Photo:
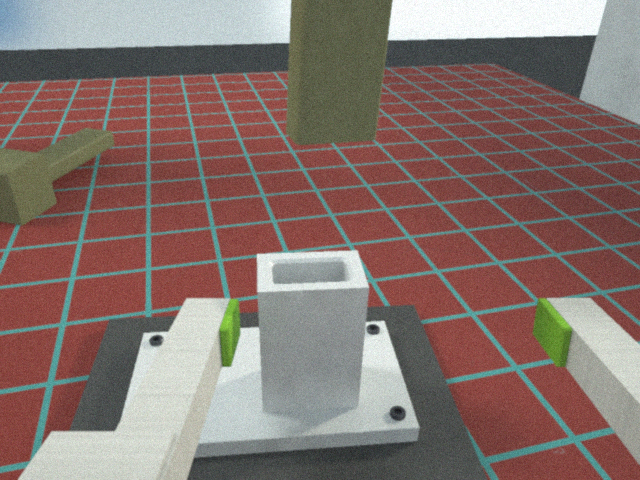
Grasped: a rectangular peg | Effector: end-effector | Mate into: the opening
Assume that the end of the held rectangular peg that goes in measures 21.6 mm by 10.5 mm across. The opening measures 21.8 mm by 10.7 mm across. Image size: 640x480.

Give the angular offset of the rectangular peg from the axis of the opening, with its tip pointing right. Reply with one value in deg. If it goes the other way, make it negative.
-2.4
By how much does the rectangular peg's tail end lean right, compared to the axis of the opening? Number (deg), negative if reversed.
+2.4
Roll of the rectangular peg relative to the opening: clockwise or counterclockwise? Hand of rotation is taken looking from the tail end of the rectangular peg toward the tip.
Counterclockwise
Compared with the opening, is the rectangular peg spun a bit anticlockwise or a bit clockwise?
anticlockwise
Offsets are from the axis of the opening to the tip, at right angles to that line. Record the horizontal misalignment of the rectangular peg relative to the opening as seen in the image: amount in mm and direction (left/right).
4 mm right
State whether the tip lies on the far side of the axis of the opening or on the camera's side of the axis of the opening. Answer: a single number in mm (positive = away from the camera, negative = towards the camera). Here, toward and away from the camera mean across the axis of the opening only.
+5
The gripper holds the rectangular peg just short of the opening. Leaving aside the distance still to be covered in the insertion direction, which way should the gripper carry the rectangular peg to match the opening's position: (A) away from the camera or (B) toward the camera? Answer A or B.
B
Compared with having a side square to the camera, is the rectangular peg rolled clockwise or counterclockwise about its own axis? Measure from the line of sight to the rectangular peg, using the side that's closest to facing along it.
Counterclockwise
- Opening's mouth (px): [310, 270]
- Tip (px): [330, 135]
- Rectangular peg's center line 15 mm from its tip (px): [335, 76]
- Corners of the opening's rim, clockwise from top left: [271, 261], [345, 258], [351, 279], [272, 282]
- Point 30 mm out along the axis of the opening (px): [312, 172]
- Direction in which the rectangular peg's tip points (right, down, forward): [-0.07, 0.86, 0.51]
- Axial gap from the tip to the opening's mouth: 38 mm
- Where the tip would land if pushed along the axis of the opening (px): [326, 261]
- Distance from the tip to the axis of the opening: 7 mm
